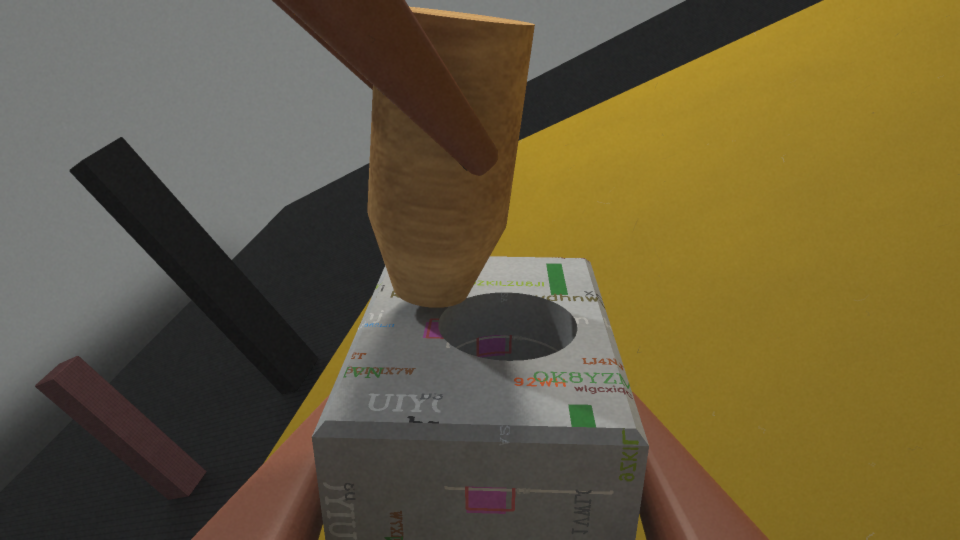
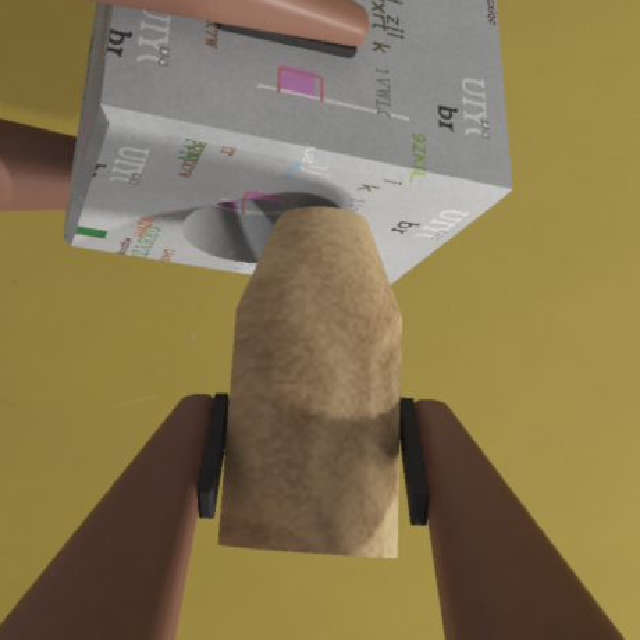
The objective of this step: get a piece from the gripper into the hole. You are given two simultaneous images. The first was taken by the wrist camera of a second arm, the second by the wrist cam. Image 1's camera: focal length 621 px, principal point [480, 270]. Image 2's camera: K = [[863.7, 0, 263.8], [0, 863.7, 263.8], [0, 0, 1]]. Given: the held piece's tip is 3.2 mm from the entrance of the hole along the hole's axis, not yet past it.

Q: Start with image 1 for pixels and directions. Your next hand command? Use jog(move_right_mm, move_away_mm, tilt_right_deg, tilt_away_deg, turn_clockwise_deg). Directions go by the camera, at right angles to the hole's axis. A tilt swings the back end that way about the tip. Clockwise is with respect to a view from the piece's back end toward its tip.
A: jog(14.1, -7.2, -6, 0, 0)
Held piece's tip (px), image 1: [430, 290]
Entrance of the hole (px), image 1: [507, 323]
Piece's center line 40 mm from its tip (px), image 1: [451, 70]
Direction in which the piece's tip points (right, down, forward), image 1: [-0.11, 0.91, 0.41]
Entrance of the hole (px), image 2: [255, 234]
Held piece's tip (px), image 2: [322, 223]
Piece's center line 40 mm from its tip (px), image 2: [309, 488]
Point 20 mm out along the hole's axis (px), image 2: [250, 347]
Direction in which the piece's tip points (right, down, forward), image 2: [0.07, -0.95, 0.29]
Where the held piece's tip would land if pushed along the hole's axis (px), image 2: [323, 204]
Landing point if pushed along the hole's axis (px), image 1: [431, 305]
